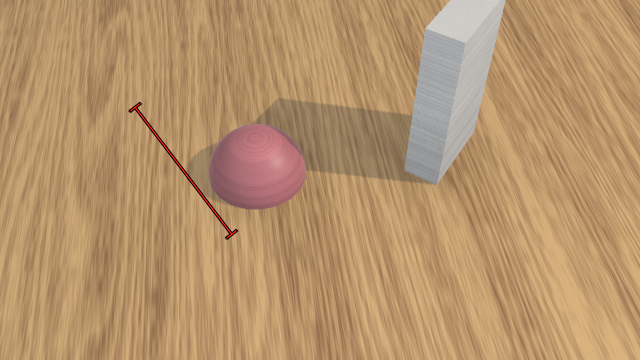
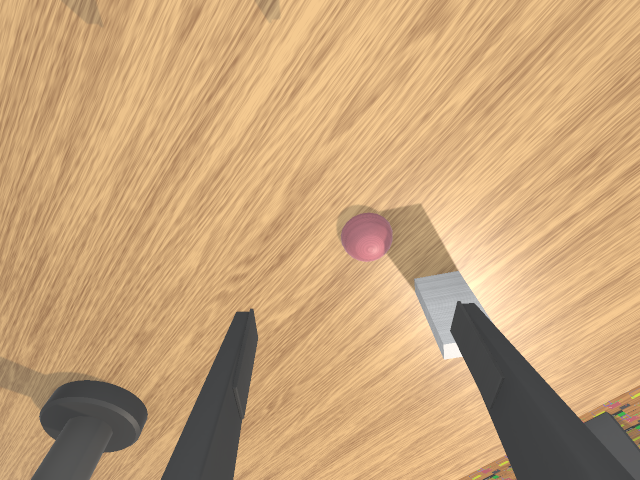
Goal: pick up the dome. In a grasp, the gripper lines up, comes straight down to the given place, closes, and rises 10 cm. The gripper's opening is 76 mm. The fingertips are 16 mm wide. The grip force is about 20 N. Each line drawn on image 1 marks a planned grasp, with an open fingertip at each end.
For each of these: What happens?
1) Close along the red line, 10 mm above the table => The fingers miss it, and close on air.
